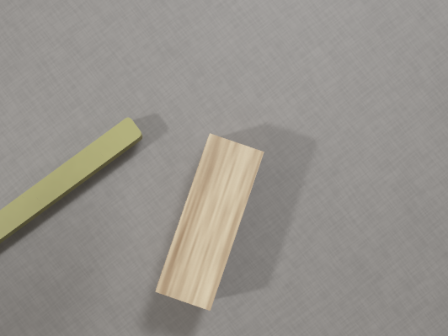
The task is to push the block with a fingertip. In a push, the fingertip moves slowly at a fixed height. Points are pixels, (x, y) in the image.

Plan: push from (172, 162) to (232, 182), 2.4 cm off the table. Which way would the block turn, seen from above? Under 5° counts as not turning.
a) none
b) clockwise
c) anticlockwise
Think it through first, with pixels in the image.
In the image, it goes mostly right.
The center of mass is at (208, 220).
The push's line passes above the center of mass.
Pushing right, above the center of mass, turns it clockwise.
Answer: b
